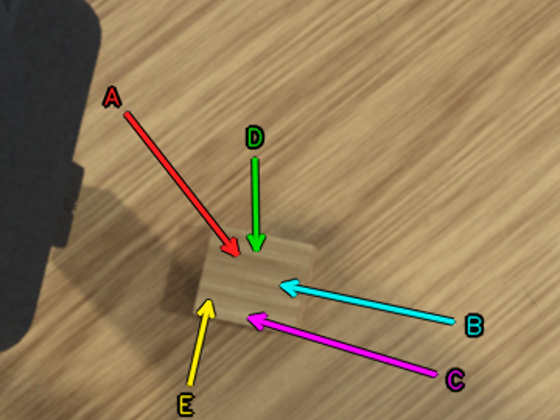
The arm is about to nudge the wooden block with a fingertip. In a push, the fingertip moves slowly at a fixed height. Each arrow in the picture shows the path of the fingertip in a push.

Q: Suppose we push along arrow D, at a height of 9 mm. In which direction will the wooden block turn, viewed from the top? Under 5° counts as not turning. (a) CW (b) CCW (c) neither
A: c
